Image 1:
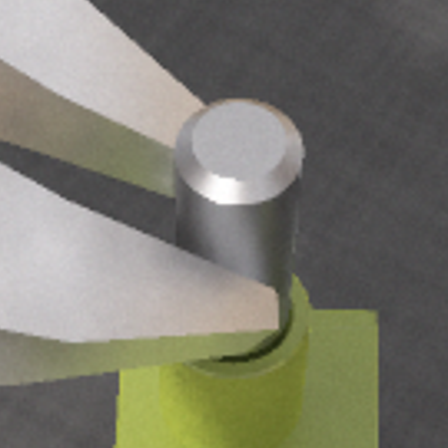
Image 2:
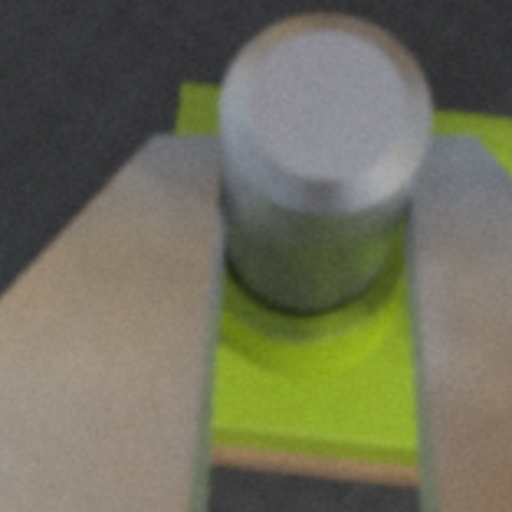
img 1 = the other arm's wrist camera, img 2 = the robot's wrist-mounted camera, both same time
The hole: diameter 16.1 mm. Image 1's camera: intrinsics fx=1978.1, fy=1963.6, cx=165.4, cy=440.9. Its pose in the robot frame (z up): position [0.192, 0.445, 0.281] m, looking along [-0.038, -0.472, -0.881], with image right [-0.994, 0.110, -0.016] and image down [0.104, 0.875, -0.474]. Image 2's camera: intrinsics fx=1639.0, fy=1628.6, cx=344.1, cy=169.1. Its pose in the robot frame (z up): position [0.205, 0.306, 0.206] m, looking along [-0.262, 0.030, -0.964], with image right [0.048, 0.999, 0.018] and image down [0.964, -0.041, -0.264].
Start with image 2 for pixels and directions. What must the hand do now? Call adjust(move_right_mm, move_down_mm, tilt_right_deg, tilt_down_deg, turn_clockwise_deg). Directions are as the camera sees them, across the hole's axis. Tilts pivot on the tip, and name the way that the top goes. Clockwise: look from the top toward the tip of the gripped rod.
adjust(-0.5, -0.2, -2, 0, 0)

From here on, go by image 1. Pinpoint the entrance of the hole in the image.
[233, 311]

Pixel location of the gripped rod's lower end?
[232, 313]

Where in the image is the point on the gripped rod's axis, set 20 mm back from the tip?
[235, 233]

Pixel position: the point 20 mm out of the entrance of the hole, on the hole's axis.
[235, 226]

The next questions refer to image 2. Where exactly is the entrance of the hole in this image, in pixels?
[302, 233]

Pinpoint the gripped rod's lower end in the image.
[308, 234]

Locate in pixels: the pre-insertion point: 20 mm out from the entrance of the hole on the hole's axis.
[301, 178]

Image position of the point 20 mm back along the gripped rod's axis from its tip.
[316, 178]

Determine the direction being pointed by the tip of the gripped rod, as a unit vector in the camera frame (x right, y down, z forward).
[-0.05, 0.27, 0.96]

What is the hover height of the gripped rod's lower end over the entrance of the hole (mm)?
0.3 mm

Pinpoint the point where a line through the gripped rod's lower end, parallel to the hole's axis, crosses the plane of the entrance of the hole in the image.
[308, 235]

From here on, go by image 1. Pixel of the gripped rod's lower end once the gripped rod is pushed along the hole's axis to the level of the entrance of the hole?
[232, 314]

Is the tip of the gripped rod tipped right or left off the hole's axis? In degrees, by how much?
0°

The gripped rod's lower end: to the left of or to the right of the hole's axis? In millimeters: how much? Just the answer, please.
left, 0.1 mm
